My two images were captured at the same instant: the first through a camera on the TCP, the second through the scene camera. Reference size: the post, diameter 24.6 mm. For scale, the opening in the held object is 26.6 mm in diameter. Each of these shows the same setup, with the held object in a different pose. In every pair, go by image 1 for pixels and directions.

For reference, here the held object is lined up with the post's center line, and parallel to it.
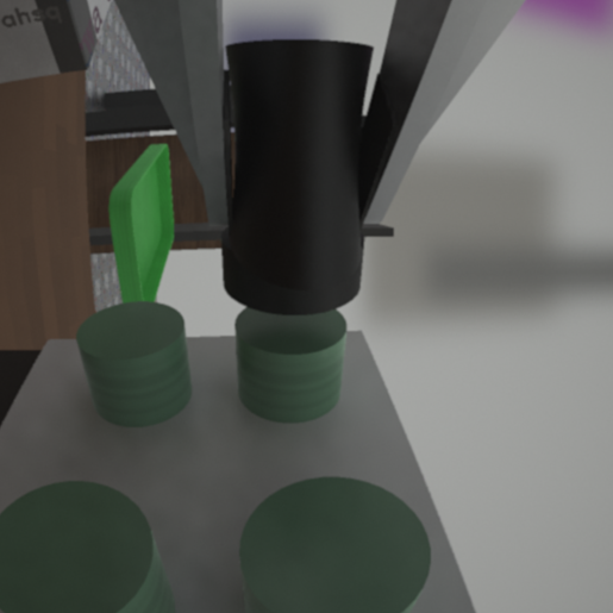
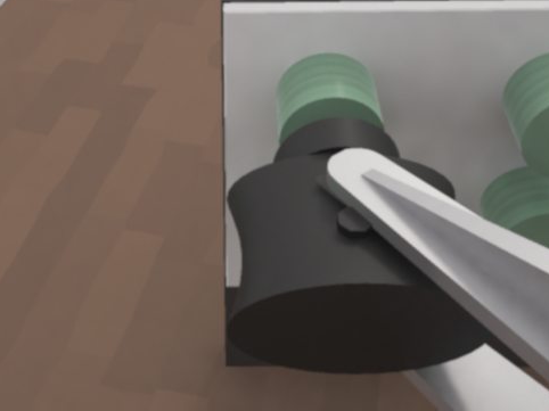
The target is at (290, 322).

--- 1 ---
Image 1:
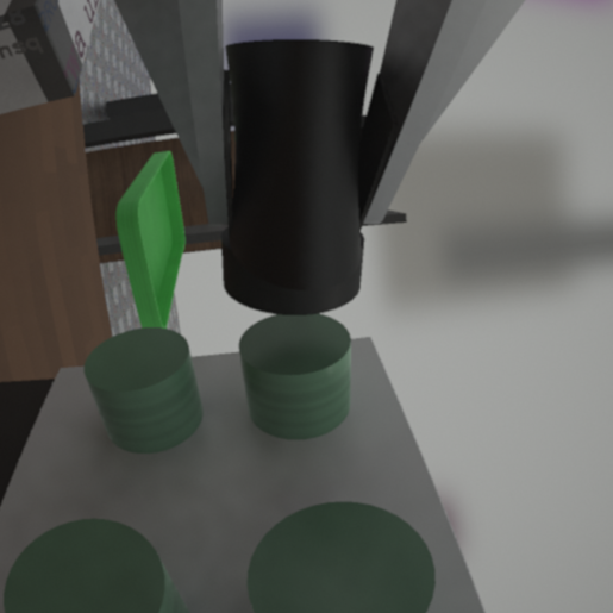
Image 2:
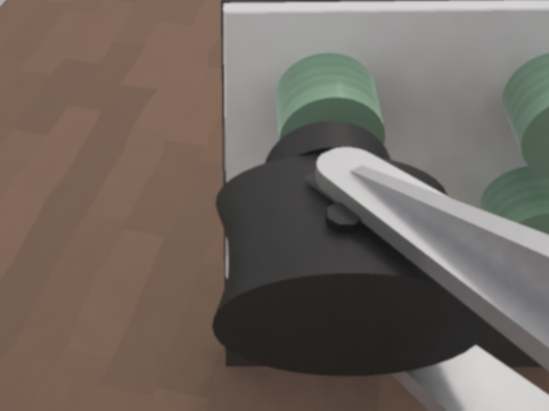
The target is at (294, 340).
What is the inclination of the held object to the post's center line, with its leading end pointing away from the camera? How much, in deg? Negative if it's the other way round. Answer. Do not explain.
-1

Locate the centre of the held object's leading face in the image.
(291, 282)

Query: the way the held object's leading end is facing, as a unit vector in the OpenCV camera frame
[-0.01, 0.89, 0.46]

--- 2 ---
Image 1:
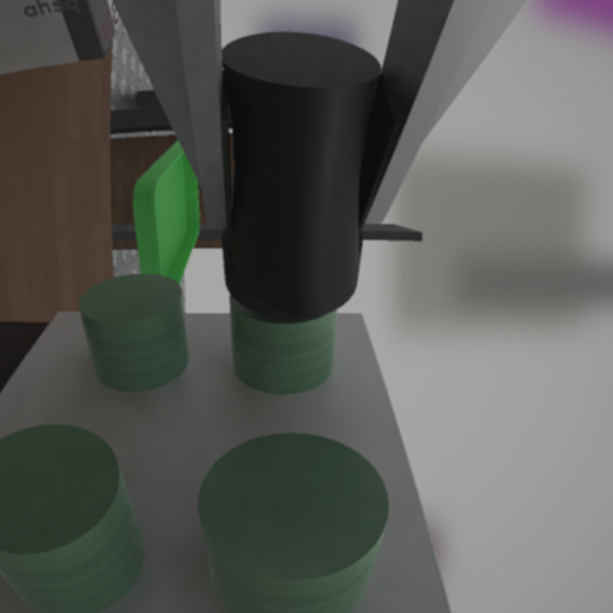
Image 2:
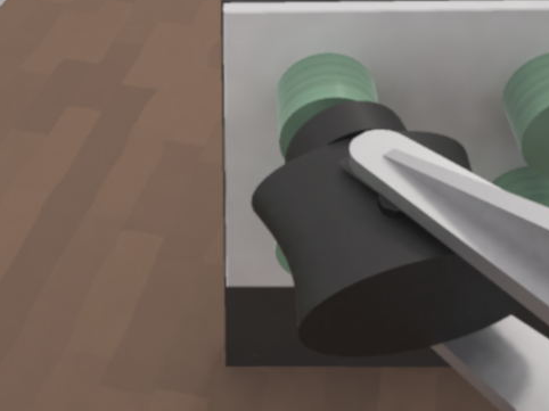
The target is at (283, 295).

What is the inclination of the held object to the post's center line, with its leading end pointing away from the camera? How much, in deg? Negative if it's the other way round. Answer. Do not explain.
12

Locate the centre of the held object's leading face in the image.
(291, 275)

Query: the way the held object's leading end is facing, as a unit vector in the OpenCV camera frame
[-0.01, 0.77, 0.64]

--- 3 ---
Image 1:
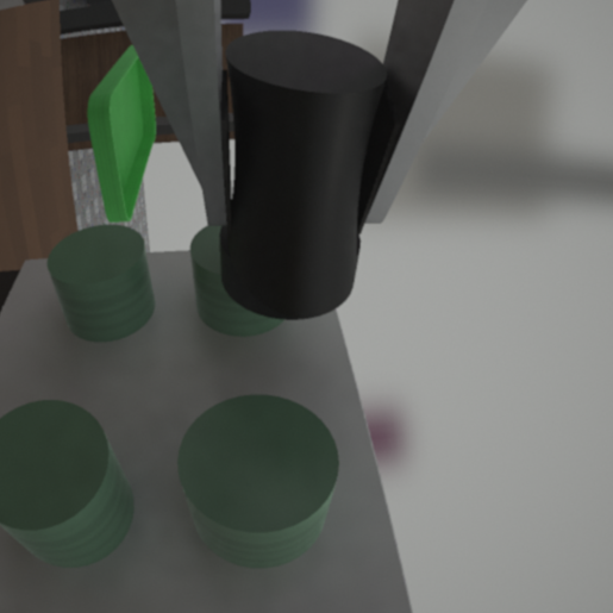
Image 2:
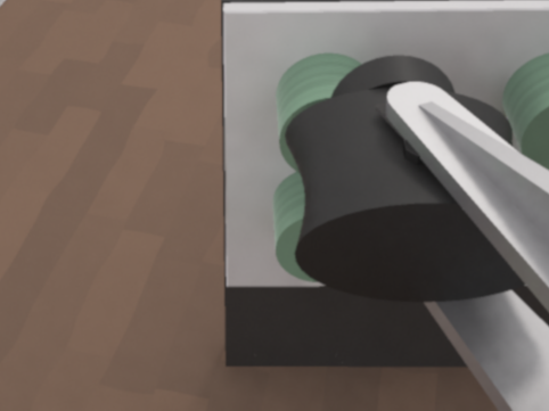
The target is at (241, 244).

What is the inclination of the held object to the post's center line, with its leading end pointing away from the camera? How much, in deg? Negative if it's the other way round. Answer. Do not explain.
0

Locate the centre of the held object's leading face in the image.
(287, 275)

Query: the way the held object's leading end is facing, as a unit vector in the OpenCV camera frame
[-0.04, 0.76, 0.65]

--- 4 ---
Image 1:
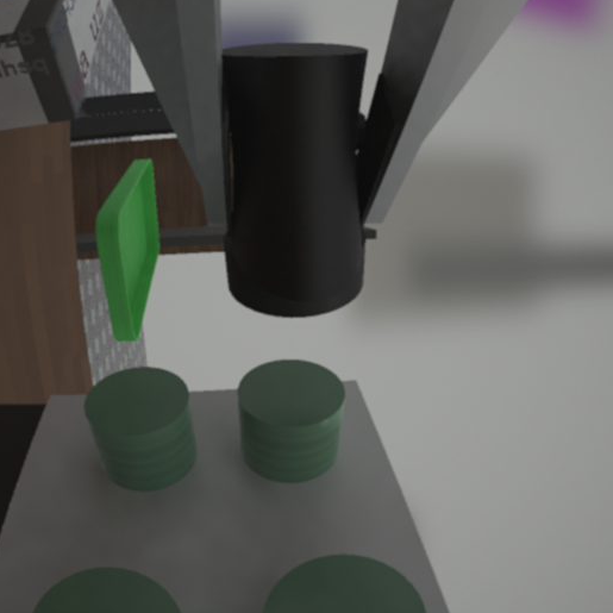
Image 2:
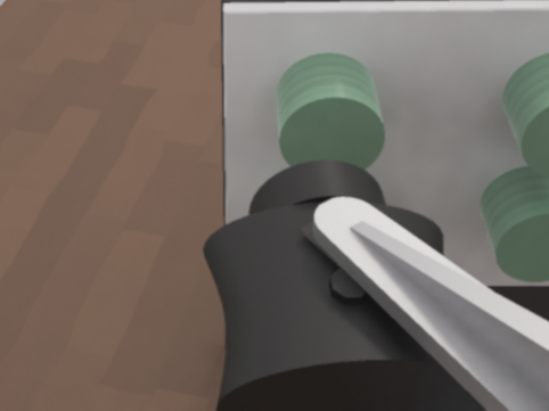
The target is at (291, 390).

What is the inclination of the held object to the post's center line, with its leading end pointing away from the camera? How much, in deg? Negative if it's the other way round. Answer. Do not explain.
5

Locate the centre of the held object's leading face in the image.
(295, 279)

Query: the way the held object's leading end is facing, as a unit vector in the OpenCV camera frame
[0.04, 0.84, 0.54]

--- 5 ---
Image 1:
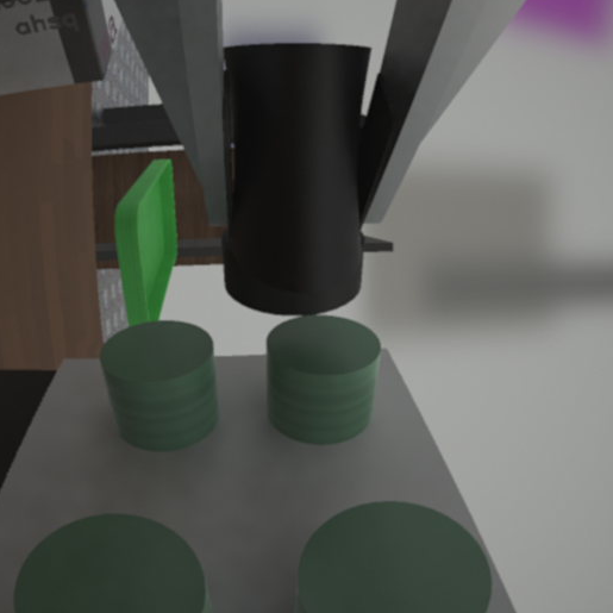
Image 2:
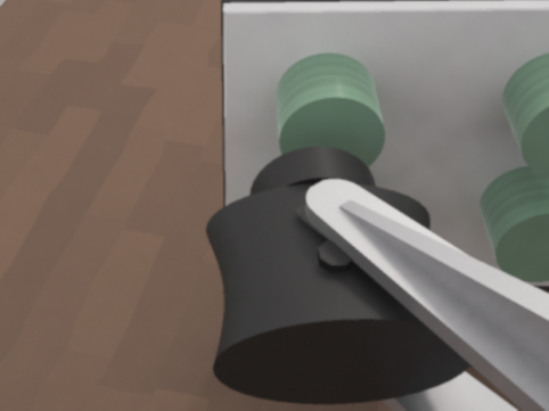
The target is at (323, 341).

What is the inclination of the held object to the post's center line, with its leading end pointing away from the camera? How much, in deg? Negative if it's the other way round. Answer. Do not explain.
3

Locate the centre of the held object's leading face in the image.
(292, 281)

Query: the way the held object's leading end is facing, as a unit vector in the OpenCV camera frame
[0.01, 0.88, 0.48]
